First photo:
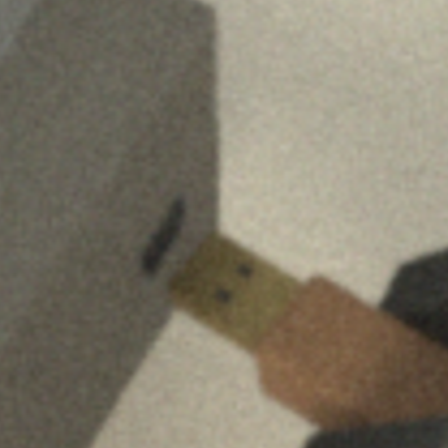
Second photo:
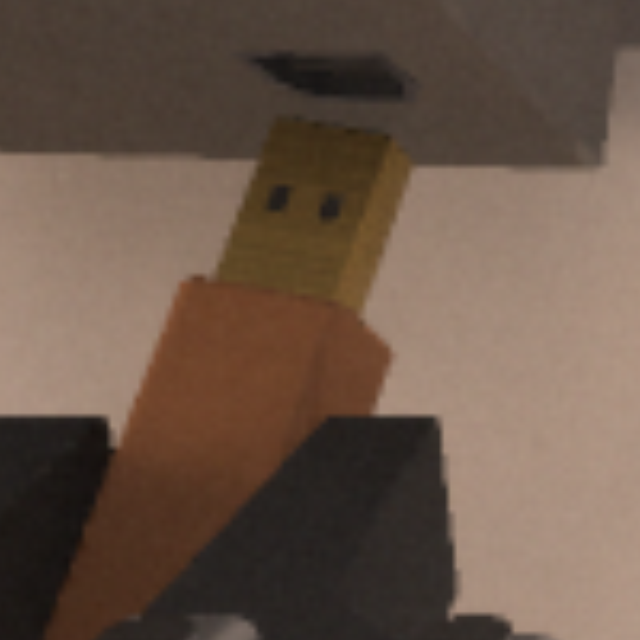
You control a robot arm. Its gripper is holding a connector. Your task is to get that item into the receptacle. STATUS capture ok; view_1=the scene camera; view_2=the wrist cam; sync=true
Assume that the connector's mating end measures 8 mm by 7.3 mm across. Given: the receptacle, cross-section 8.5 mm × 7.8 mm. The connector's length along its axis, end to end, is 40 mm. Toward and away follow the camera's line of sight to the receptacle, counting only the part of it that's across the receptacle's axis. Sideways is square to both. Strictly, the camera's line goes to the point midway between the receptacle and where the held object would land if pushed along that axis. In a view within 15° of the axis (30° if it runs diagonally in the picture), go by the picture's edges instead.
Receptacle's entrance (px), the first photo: (163, 240)
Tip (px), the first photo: (192, 272)
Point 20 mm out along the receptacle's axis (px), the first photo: (339, 325)
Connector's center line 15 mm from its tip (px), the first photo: (311, 346)
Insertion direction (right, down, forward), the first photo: [-0.88, -0.42, 0.23]
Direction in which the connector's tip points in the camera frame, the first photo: [-0.80, -0.47, 0.38]
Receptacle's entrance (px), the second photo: (336, 78)
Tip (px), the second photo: (353, 145)
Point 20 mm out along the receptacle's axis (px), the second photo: (287, 377)
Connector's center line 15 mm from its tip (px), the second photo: (277, 355)
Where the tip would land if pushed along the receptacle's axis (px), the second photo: (361, 99)
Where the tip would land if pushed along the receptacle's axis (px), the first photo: (164, 259)
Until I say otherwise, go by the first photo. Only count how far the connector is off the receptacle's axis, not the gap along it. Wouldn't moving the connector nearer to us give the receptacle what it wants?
Yes
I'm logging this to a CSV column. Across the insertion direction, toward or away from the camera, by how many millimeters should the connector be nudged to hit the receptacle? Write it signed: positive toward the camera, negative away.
4.0
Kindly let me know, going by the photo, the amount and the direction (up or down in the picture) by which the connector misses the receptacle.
Down, 1.7 mm
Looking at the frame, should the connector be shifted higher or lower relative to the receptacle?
Higher
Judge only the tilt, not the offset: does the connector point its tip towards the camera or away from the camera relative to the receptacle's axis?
Away
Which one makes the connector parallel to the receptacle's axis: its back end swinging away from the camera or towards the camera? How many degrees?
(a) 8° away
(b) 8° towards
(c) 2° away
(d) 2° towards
a
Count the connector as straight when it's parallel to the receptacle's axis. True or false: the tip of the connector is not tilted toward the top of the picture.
False
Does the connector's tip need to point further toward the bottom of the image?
Yes
